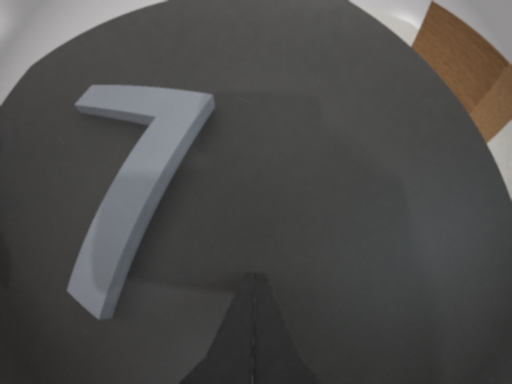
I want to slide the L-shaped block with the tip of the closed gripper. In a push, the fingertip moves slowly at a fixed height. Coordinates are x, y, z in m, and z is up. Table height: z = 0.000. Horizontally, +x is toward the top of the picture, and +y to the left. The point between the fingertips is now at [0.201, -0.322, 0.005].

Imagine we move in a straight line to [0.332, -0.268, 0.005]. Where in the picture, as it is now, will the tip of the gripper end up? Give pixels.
[182, 79]

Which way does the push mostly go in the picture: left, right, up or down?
up

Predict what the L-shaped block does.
It slides, and turns counterclockwise by about 20° (seen from above).

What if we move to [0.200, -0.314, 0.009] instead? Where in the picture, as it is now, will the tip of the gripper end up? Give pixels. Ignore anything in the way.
[233, 278]
